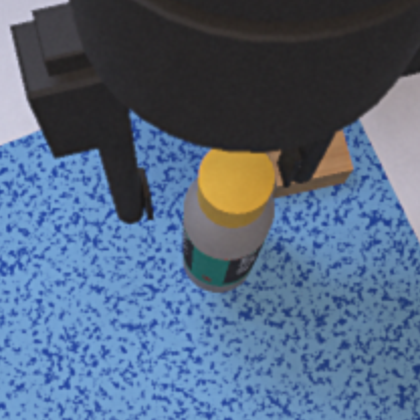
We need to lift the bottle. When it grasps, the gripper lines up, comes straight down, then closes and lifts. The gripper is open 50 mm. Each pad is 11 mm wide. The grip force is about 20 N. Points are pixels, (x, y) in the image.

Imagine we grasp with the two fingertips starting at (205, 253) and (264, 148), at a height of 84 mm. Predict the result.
It's held firmly, and lifts cleanly.
